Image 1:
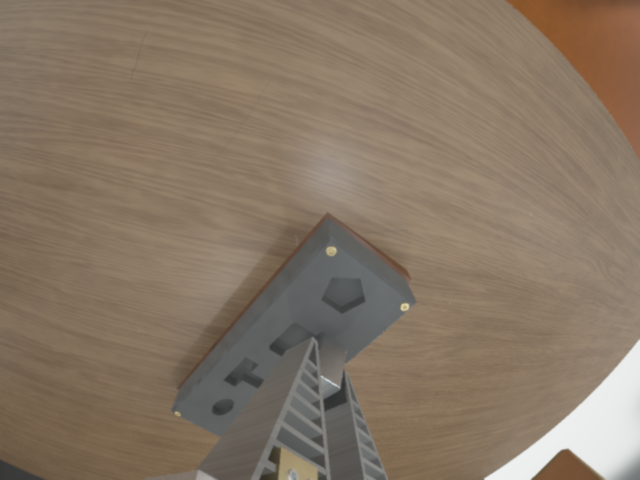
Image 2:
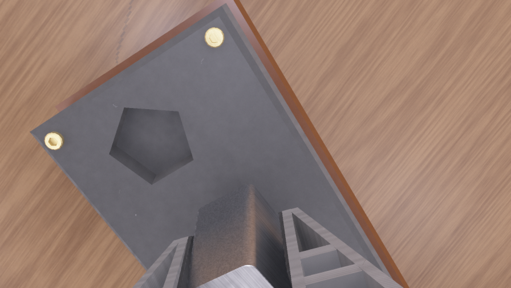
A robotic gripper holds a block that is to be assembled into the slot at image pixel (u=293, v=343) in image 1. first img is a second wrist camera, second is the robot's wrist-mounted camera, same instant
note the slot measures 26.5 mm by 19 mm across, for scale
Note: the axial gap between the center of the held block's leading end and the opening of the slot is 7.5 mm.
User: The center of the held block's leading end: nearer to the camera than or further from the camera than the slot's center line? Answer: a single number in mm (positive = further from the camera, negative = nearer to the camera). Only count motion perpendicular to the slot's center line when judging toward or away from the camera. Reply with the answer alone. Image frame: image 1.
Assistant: -2
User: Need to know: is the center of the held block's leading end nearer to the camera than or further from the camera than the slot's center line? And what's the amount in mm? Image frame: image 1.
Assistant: 2 mm nearer
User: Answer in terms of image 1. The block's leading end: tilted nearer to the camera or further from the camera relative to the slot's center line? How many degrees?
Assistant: 4° nearer
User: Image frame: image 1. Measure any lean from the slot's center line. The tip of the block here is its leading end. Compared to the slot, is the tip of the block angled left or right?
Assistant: Right.
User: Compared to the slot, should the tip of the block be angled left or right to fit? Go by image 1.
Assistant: Left.
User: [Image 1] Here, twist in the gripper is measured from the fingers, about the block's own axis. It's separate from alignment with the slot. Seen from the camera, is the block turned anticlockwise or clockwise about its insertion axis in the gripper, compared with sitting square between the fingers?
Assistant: Anticlockwise
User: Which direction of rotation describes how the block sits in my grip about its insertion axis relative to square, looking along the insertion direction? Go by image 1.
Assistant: Counterclockwise
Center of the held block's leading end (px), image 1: (321, 350)
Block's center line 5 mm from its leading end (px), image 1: (319, 357)
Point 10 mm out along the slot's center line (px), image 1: (292, 355)
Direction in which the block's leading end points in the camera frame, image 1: [0.18, -0.45, 0.88]
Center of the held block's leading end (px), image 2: (248, 226)
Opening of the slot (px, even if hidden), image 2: (235, 257)
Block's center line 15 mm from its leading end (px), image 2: (248, 267)
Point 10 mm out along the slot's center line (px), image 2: (234, 278)
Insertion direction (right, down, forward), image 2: [-0.01, -0.34, 0.94]
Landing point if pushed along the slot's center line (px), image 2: (248, 213)
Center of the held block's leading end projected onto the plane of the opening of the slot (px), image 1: (320, 342)
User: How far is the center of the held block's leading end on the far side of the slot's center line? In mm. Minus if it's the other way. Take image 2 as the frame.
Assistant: -15
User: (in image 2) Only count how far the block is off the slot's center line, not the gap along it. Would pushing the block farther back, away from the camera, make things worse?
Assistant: No
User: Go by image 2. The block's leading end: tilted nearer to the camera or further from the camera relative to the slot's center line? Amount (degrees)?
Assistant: 11° nearer
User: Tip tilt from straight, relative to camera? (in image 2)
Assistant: 11° toward the camera.
